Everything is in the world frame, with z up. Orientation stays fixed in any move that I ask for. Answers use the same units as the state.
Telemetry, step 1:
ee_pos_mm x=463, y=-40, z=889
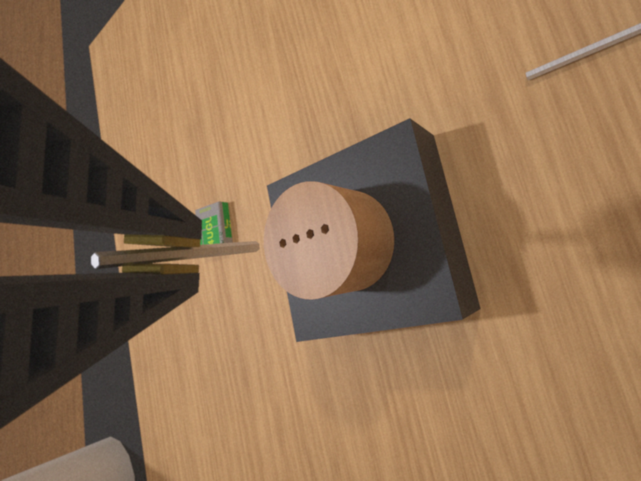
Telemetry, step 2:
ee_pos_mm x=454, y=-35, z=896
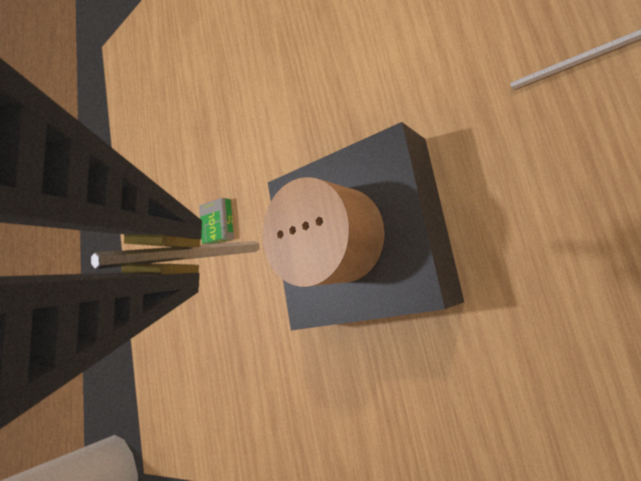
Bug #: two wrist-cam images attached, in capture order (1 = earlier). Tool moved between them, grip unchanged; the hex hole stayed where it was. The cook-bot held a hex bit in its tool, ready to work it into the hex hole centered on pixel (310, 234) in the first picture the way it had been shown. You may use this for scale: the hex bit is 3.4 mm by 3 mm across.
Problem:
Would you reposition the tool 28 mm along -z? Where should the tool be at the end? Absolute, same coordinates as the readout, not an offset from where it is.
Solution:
x=454, y=-35, z=868

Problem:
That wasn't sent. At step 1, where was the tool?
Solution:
x=463, y=-40, z=889
